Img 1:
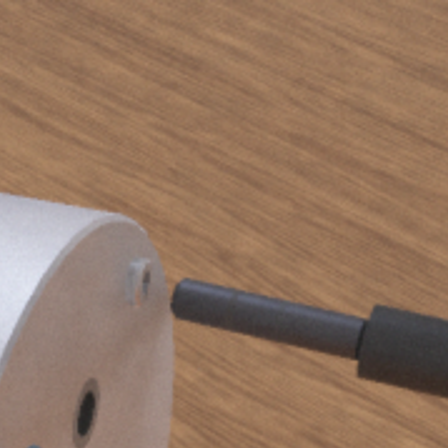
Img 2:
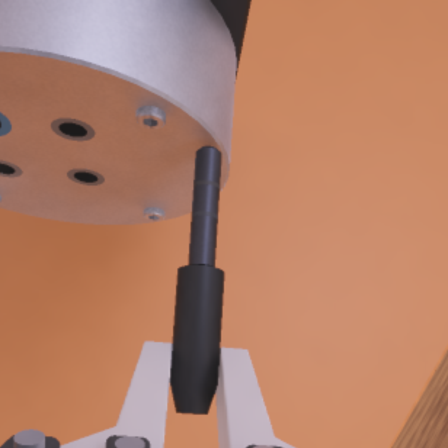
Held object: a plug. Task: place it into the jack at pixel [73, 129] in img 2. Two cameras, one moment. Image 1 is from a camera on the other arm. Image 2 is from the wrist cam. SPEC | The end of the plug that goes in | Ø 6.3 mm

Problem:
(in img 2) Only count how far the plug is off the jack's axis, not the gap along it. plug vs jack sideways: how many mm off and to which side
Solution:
32.2 mm, right
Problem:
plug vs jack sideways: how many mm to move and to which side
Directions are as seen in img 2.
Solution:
32.2 mm, left
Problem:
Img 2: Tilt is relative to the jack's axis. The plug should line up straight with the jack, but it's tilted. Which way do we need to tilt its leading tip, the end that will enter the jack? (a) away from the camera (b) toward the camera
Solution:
a
